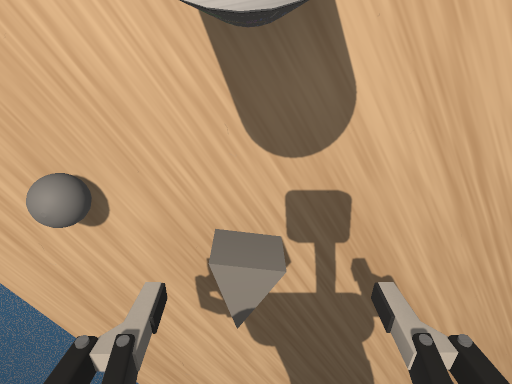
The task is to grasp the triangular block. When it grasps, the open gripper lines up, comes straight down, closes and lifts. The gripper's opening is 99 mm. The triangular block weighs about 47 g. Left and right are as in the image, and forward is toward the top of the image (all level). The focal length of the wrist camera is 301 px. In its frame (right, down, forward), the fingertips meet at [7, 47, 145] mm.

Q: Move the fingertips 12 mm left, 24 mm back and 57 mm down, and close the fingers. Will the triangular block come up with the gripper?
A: Yes.

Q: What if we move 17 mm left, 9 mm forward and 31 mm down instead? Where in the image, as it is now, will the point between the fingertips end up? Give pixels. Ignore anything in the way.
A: [237, 236]

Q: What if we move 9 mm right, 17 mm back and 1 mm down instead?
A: [287, 313]

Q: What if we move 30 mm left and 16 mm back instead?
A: [210, 314]

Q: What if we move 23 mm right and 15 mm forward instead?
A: [320, 266]

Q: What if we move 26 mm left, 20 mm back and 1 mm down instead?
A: [218, 317]

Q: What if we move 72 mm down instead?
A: [264, 211]

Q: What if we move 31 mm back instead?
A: [268, 333]

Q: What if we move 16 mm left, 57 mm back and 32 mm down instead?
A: [241, 317]
